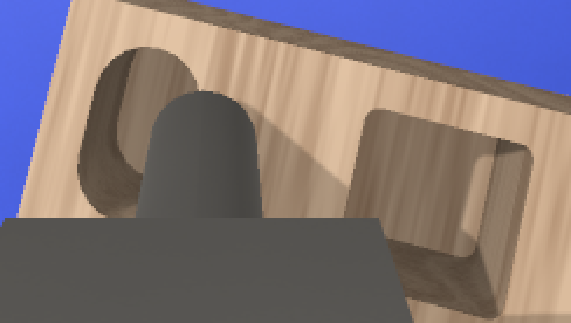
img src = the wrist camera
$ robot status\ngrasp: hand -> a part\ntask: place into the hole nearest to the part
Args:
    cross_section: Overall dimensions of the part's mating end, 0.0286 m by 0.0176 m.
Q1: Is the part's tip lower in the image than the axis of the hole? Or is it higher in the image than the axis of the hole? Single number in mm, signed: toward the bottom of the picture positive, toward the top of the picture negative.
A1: 6.1
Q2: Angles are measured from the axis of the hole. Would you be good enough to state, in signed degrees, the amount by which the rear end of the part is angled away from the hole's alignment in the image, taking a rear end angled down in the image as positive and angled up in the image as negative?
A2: +9°
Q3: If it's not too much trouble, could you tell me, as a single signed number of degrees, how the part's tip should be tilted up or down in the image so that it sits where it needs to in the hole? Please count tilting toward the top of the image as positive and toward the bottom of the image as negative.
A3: -9°
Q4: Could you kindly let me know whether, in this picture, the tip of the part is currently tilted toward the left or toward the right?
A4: The tip is tilted toward the left.
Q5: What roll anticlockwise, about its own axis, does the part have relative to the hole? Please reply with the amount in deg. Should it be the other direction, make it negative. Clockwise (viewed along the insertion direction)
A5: 13
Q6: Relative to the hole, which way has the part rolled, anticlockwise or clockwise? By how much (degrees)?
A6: anticlockwise, 13°
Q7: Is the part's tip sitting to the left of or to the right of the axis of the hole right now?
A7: right
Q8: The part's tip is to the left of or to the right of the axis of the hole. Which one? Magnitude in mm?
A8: right, 11.4 mm
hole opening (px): (138, 134)
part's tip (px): (203, 177)
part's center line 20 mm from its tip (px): (201, 224)
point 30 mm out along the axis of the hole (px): (106, 167)
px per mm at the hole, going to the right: 5.9
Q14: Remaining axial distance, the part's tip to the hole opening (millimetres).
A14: Hard to tell from nearly end-on: probably 0 to 18 mm. A look from the side would help.
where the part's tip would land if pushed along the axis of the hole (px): (205, 173)
